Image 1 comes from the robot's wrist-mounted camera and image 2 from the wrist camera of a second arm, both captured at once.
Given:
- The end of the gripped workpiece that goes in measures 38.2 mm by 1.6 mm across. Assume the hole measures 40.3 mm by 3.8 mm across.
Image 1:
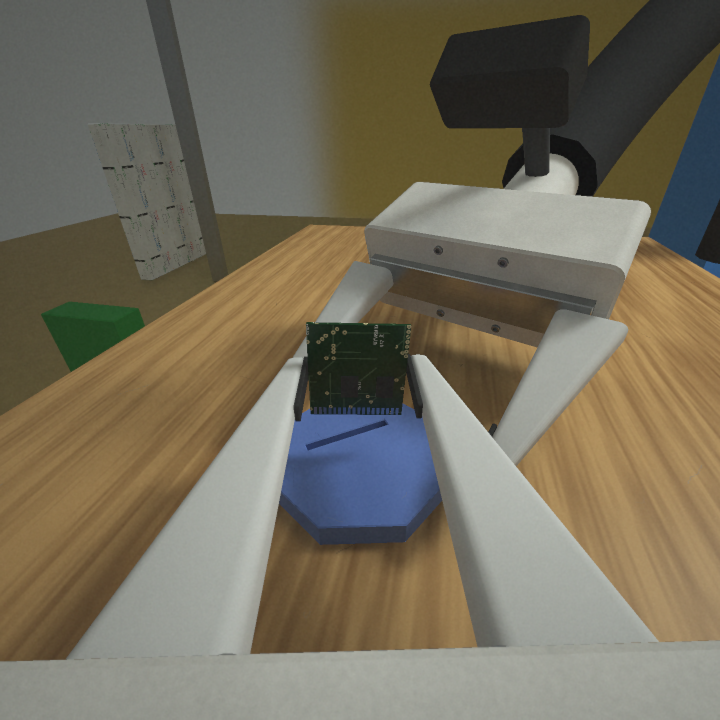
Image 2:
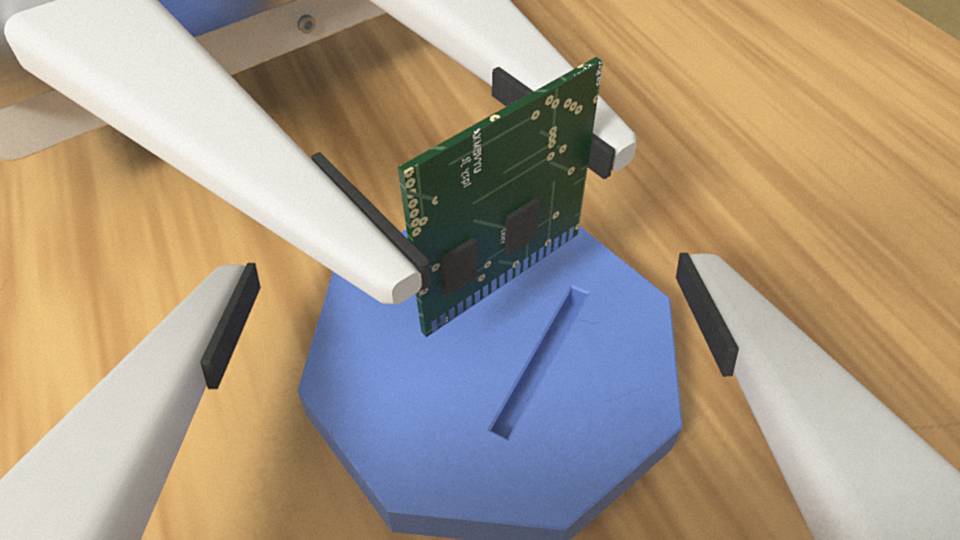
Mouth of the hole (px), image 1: (347, 433)
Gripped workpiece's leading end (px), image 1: (356, 413)
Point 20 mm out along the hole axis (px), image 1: (346, 400)
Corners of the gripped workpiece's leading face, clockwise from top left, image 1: (311, 412), (400, 413), (401, 415), (310, 414)
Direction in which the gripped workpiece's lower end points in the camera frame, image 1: [-0.03, 0.85, 0.52]
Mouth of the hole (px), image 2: (542, 356)
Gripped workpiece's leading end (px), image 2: (503, 281)
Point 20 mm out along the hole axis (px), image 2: (551, 298)
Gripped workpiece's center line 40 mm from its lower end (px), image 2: (506, 120)
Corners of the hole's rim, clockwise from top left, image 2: (572, 286), (587, 292), (507, 437), (490, 429)
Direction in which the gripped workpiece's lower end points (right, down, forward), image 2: [0.02, 0.61, 0.79]
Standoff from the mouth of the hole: 20 mm
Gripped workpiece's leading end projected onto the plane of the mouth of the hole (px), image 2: (499, 339)
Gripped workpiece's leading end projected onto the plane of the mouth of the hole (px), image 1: (357, 447)
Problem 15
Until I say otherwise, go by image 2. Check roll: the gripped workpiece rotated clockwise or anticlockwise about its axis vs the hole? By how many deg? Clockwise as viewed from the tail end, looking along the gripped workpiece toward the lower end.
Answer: Clockwise, 22.7°
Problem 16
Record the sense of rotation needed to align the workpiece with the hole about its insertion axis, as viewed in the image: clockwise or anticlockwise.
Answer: anticlockwise
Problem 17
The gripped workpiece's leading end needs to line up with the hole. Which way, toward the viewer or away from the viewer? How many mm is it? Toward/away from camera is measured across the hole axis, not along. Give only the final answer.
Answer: Toward, 3 mm
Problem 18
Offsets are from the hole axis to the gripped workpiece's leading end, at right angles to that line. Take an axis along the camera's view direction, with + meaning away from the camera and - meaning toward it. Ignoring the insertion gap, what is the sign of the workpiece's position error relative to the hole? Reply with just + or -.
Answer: +
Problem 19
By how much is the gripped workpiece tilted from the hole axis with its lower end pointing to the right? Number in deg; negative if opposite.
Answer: 1.4
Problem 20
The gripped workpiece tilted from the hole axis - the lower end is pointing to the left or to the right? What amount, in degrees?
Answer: Right, 1.4°
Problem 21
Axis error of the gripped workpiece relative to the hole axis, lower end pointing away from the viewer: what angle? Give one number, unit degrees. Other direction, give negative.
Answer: 2.3
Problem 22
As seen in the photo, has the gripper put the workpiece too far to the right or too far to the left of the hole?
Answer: It has put it too far to the left.
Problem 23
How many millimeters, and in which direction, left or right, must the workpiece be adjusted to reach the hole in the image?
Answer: 9 mm, right
